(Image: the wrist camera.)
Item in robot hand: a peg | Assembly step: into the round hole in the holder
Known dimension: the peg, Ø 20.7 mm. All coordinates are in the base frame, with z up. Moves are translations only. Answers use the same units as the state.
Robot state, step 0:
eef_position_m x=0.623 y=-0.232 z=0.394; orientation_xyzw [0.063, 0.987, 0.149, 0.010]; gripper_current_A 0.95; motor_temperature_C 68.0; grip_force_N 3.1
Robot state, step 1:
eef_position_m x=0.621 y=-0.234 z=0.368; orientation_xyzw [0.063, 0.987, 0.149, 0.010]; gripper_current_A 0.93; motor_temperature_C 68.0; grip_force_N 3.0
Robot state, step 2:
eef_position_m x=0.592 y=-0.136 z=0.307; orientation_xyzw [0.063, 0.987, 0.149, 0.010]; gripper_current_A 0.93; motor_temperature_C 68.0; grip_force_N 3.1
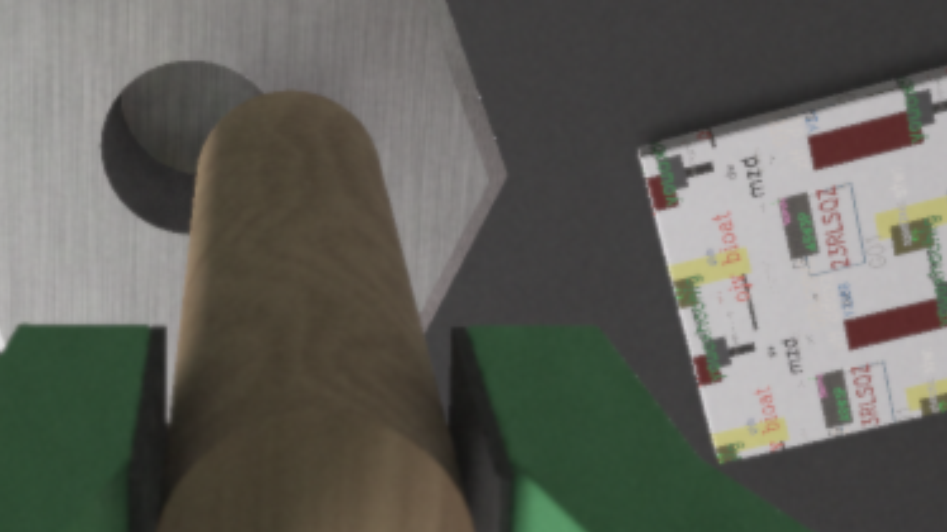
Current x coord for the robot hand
0.592
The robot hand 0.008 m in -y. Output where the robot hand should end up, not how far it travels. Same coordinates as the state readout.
x=0.592 y=-0.144 z=0.307
